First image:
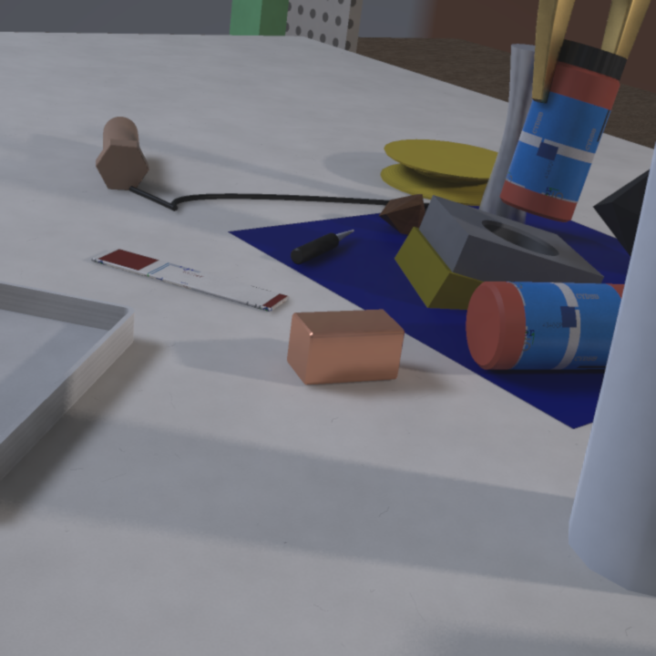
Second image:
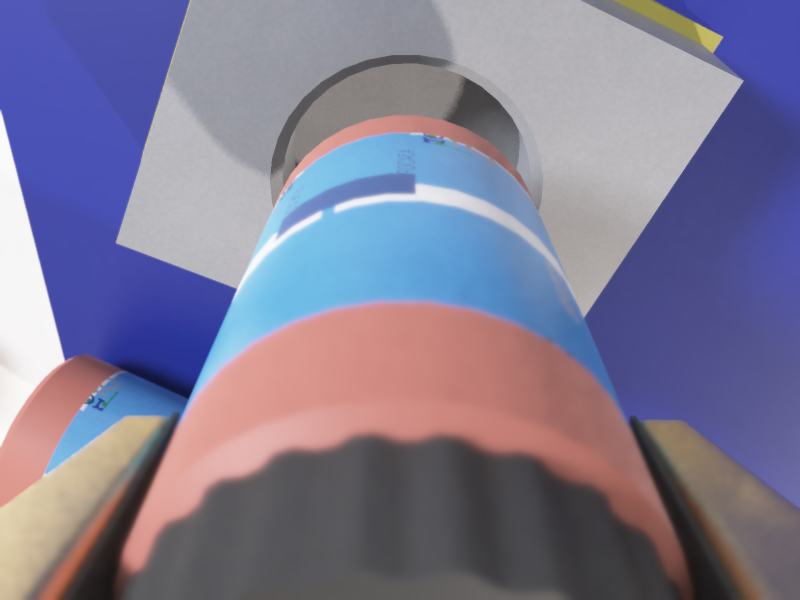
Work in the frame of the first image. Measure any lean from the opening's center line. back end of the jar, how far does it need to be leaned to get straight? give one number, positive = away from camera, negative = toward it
-3.9°

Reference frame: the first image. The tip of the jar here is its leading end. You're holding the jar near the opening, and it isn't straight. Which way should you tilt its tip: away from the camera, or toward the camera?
away

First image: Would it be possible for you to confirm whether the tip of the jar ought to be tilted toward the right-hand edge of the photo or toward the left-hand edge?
It ought to be tilted toward the left-hand edge.

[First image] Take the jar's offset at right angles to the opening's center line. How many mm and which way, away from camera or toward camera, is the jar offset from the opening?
1.1 mm toward the camera.

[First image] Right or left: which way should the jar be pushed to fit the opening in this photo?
It should be pushed to the left.
